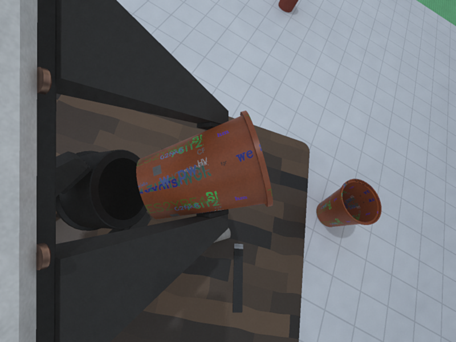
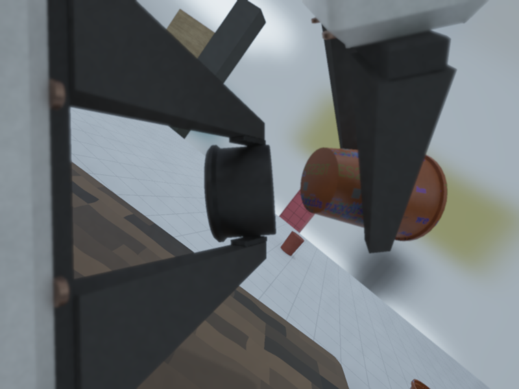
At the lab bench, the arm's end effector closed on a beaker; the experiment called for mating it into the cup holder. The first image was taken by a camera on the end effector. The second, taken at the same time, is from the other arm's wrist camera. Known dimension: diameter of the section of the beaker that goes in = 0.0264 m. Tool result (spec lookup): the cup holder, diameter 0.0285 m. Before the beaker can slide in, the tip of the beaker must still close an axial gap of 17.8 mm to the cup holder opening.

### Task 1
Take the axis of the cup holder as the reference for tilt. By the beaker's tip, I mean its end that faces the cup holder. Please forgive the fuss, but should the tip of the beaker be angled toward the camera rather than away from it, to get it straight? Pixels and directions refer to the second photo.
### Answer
No
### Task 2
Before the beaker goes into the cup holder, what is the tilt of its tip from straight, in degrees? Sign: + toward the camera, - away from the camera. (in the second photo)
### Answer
+24°
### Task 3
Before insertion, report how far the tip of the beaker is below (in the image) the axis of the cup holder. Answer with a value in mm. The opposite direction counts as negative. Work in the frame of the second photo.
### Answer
-2.4
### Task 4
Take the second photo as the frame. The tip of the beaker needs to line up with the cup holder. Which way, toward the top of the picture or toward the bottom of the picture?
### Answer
Down
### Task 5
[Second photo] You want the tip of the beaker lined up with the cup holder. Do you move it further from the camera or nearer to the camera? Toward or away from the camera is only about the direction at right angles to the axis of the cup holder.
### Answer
Further
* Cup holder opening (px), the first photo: [125, 188]
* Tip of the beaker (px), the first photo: [150, 188]
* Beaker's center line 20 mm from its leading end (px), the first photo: [196, 175]
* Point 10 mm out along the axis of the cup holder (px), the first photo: [141, 187]
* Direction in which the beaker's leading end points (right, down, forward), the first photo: [-0.96, 0.27, 0.02]
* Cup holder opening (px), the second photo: [272, 189]
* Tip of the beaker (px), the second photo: [317, 180]
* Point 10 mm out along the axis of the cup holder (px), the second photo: [297, 187]
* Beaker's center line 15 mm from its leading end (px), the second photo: [348, 185]
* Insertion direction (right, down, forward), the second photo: [-1.00, 0.07, 0.03]
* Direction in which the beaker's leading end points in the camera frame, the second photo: [-0.91, -0.14, -0.38]
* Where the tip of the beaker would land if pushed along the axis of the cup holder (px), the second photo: [272, 183]
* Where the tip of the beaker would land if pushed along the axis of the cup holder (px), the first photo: [119, 190]
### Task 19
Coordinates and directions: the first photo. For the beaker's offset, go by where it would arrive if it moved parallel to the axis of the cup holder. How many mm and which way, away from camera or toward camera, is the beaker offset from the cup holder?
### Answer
3.2 mm toward the camera.
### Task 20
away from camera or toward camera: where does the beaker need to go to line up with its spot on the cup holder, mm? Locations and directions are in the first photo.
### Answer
away from camera, 3.2 mm
